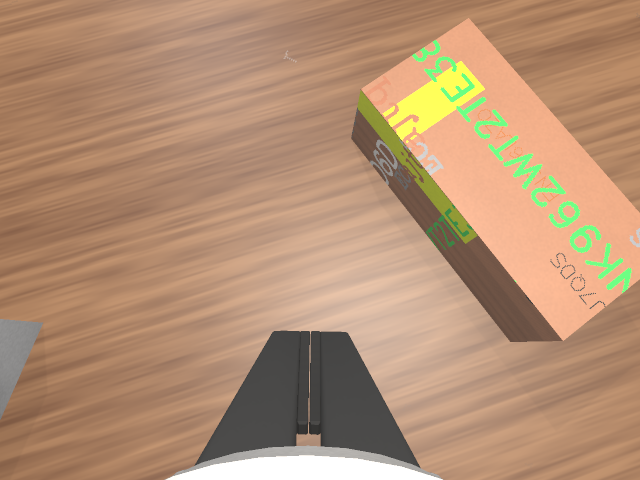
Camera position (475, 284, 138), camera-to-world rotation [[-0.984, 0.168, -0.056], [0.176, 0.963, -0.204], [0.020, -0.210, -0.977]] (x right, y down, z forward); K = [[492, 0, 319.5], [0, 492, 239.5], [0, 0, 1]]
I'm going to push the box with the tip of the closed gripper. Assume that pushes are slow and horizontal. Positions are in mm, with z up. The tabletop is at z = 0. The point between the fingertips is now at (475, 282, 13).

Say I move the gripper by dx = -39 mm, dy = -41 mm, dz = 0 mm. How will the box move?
It slides, and turns clockwise by about 15° (seen from above).

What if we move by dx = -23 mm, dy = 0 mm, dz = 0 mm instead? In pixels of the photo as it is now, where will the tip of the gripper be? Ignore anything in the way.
(400, 319)

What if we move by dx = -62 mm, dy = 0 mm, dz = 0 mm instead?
(548, 292)

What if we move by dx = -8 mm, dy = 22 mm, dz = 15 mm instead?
(365, 431)
